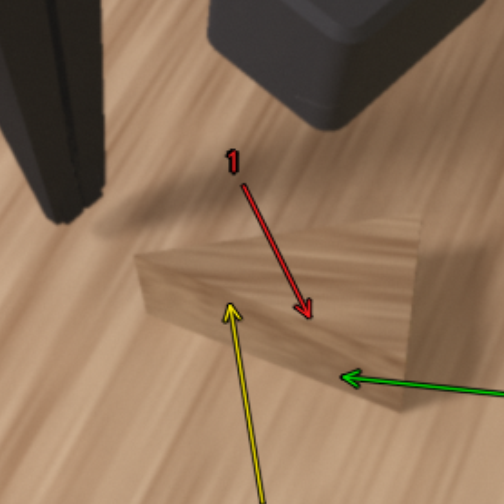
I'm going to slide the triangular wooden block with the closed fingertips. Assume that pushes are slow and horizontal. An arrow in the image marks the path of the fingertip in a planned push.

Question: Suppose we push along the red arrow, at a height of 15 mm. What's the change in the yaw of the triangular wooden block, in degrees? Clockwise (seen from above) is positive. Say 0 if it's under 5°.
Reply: -41

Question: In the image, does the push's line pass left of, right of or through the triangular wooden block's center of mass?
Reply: Left of it

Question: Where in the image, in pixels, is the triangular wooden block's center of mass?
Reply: (320, 303)

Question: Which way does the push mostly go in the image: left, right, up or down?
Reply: down
